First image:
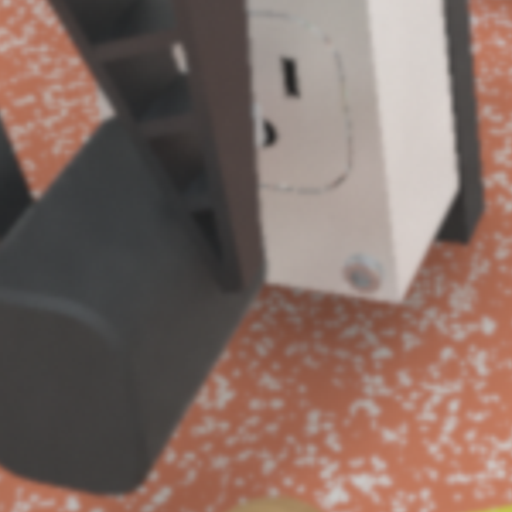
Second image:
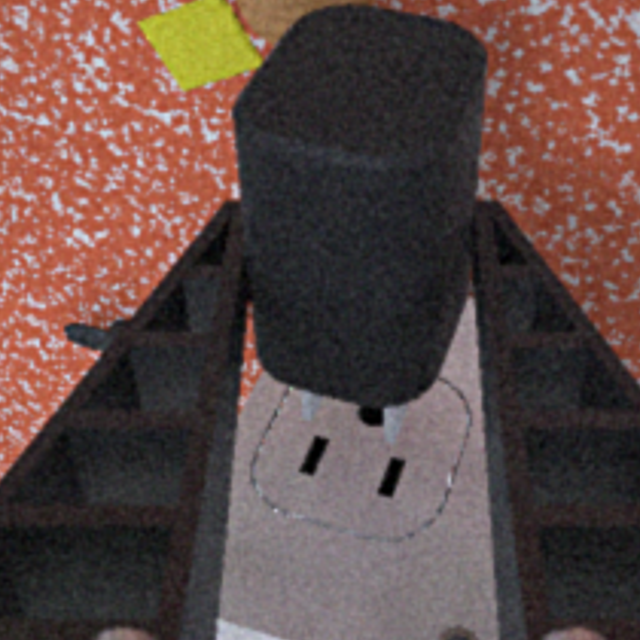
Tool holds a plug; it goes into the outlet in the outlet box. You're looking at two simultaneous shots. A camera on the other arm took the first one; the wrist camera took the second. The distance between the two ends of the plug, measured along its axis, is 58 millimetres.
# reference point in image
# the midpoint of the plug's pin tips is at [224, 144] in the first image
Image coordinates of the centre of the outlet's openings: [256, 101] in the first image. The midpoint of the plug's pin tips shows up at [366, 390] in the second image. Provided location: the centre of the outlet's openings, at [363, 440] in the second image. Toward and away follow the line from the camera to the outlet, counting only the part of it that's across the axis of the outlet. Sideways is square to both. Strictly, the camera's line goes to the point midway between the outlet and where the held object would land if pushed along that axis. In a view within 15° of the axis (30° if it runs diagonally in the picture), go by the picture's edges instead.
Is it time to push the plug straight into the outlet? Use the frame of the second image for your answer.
Yes. It's lined up and straight, so push it straight in.
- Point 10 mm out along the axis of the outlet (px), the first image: [232, 136]
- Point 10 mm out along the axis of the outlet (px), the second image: [363, 399]
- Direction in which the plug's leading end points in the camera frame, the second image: [0.00, 0.77, 0.64]
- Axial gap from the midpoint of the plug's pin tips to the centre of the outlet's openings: 0.0121 m
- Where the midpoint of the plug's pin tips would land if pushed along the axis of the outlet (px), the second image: [366, 440]
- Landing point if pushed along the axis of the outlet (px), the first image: [254, 101]
